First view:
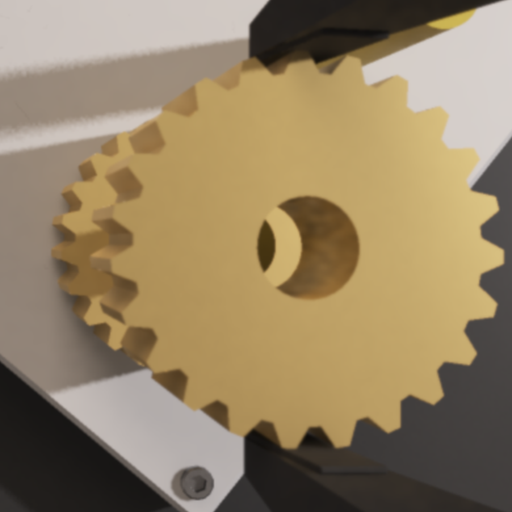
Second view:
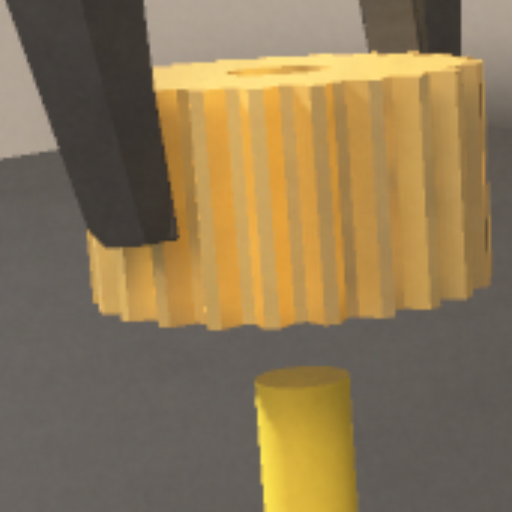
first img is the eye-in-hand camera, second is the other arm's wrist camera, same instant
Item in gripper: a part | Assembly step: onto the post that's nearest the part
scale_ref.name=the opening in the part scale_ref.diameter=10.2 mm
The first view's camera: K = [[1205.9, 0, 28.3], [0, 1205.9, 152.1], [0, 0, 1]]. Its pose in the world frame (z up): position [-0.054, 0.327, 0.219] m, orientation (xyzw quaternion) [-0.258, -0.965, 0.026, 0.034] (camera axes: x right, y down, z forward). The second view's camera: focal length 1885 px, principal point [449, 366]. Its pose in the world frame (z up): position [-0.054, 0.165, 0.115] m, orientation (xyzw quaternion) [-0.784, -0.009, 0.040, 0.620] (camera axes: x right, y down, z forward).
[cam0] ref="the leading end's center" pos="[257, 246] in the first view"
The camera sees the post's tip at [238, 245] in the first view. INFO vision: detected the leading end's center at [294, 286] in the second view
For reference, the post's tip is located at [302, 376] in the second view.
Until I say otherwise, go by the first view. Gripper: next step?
It's lined up and straight, so slide it straight on.
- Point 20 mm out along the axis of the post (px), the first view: [280, 247]
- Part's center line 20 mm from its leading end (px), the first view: [305, 247]
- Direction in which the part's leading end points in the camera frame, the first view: [-0.05, 0.07, 1.00]
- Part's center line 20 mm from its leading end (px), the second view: [280, 81]
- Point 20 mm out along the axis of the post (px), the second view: [287, 176]
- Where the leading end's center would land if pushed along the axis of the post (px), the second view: [301, 376]
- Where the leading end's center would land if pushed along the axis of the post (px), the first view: [239, 245]
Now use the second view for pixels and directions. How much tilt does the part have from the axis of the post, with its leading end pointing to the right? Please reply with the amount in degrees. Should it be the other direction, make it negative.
0
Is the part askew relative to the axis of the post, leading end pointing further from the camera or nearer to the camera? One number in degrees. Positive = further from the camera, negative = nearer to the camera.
0
